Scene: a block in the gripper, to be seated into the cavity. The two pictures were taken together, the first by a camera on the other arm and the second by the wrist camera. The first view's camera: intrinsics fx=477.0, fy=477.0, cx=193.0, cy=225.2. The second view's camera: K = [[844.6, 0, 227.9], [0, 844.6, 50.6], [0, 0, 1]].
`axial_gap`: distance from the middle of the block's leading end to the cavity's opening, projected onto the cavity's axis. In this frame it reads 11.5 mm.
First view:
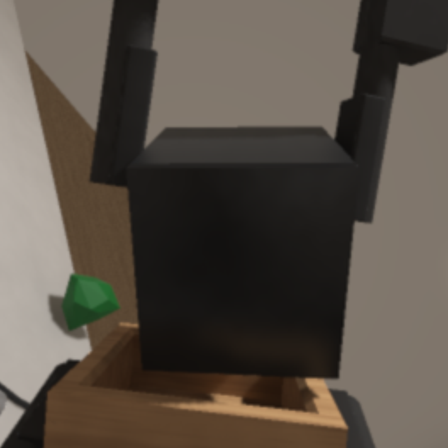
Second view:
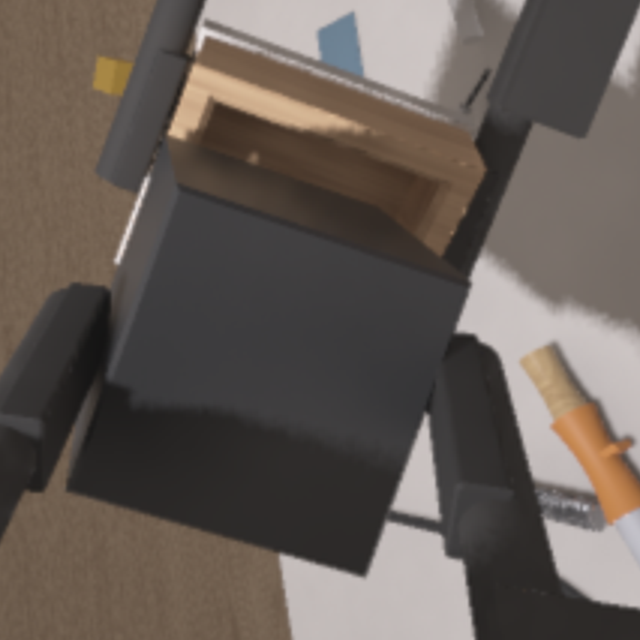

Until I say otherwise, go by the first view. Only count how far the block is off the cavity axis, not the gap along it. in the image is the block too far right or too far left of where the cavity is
too far right
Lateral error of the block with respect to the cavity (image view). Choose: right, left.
Right
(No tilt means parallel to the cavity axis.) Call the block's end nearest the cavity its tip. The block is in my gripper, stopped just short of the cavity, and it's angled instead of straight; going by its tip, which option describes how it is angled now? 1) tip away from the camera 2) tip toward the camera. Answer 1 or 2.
1
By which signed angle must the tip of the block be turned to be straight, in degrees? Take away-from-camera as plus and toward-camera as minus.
-19.1°
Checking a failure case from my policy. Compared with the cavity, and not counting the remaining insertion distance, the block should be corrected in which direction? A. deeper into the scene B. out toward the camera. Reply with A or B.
B
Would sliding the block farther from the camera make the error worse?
Yes
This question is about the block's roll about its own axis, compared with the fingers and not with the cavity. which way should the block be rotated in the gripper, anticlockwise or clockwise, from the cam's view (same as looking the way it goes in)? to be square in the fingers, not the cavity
anticlockwise
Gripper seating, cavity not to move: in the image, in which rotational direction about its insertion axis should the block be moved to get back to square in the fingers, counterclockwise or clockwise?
Counterclockwise
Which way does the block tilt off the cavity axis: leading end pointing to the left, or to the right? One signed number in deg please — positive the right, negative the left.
4.5
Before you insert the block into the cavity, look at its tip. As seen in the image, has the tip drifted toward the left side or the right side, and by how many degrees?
The right side, 4.5 degrees
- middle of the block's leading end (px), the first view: (239, 324)
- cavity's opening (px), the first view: (204, 361)
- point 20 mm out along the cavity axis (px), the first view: (209, 299)
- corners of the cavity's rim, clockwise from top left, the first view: (134, 329), (286, 345), (309, 409), (87, 383)
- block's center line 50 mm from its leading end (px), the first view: (240, 176)
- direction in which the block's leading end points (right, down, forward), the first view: [0.03, 0.93, 0.35]
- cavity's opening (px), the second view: (285, 244)
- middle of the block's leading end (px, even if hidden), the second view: (234, 276)
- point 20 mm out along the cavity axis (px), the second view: (283, 291)
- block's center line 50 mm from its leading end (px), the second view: (265, 362)
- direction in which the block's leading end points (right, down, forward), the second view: [-0.10, -0.04, 0.99]
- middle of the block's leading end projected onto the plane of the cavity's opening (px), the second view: (237, 250)
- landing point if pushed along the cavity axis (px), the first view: (236, 358)
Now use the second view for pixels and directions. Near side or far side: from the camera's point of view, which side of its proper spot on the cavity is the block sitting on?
Far side
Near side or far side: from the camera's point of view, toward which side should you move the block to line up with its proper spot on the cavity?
Near side
